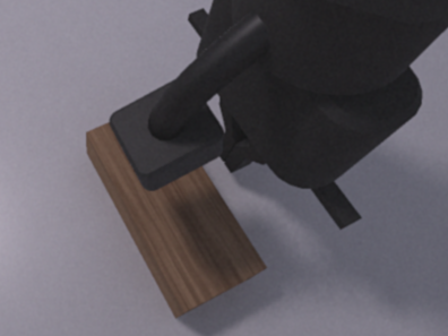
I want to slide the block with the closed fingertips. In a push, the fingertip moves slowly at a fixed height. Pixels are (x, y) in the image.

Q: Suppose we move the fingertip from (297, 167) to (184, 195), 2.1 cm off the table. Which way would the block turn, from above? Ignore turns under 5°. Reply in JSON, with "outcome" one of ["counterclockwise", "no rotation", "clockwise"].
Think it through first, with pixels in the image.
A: In the image, it goes mostly left.
The center of mass is at (167, 204). Projected to the push's height, it's at (169, 199).
The push's line passes through the center of mass.
Pushing left, through the center of mass, slides it with almost no turn.
Answer: {"outcome": "no rotation"}
